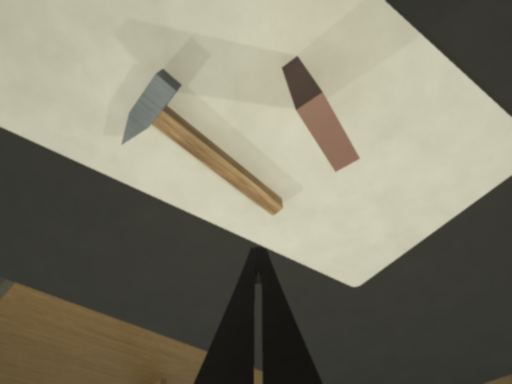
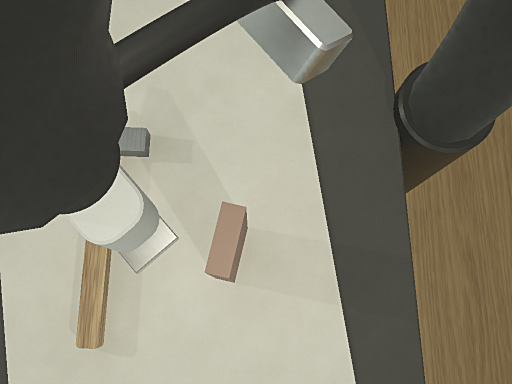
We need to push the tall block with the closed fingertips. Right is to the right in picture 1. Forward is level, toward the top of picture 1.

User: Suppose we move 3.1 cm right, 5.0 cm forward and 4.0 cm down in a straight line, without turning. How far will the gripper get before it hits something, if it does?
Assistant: All the way
